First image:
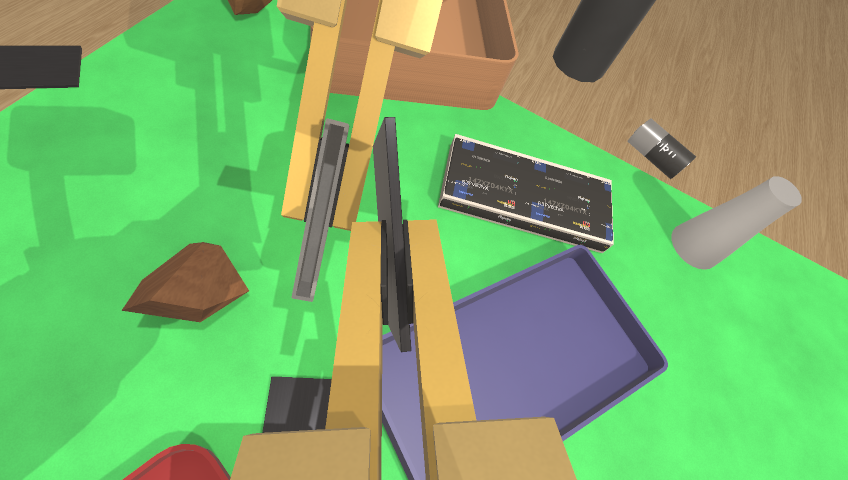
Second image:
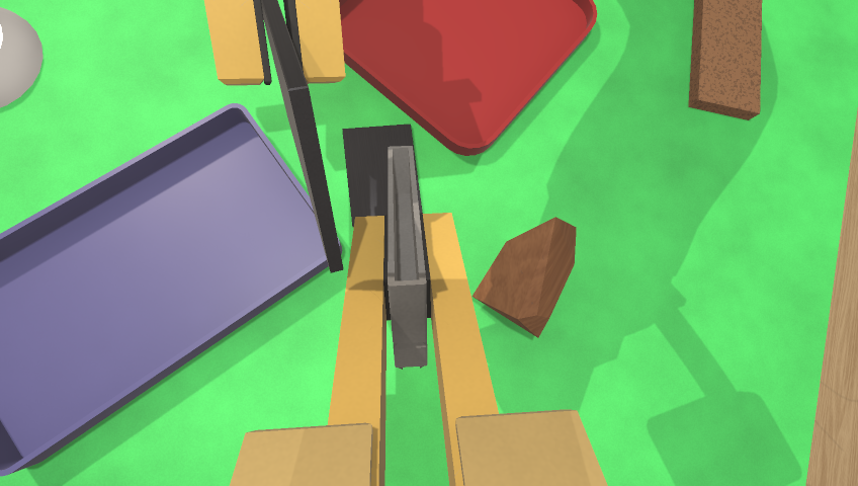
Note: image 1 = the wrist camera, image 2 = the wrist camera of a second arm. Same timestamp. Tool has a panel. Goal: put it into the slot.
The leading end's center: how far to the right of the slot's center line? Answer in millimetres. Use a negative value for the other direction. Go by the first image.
+20.5
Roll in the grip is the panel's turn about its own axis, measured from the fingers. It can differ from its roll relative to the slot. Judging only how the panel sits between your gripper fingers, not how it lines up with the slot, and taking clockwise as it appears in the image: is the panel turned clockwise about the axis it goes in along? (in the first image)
No
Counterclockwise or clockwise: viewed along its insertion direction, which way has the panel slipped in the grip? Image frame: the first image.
It has slipped counterclockwise in the grip.
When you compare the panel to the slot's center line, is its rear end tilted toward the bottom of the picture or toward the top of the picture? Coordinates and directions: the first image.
up
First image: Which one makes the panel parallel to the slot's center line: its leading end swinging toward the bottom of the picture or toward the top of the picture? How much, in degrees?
12° up
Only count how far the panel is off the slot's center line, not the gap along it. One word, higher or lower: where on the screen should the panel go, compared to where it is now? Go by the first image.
higher
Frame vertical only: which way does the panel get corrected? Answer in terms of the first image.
Toward the top
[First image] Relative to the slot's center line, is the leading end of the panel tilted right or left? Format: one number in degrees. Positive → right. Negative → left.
-2
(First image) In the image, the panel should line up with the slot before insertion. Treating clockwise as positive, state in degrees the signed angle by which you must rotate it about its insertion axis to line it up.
+16°
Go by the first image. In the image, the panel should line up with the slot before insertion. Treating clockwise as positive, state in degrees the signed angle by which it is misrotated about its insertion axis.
-16°
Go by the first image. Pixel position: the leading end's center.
[382, 233]
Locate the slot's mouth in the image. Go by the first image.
[319, 214]
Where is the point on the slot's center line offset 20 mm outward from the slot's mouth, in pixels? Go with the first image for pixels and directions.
[314, 226]
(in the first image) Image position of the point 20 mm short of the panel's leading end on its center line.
[389, 234]
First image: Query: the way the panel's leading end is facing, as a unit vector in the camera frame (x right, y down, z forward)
[-0.18, -0.05, 0.98]
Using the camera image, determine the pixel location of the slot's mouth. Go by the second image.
[402, 200]
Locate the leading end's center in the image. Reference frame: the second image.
[311, 181]
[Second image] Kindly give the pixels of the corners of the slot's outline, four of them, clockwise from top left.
[392, 148], [408, 147], [419, 279], [394, 281]
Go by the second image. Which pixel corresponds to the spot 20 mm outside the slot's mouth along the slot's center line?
[398, 121]
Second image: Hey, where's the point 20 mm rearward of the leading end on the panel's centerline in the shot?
[293, 105]
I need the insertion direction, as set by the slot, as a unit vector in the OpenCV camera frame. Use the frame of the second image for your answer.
[0.01, 0.79, 0.61]
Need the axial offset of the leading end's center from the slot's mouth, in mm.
5.8
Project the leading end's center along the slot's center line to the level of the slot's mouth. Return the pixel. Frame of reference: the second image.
[315, 202]
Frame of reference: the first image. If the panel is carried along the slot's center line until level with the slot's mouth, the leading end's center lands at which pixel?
[381, 229]
